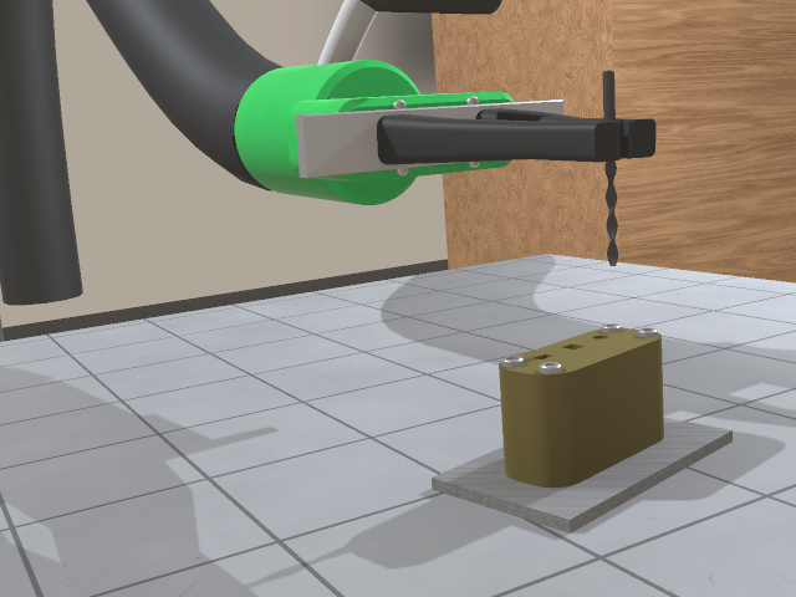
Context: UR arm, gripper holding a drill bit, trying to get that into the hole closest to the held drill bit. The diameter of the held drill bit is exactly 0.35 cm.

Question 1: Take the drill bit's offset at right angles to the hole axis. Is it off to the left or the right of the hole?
right
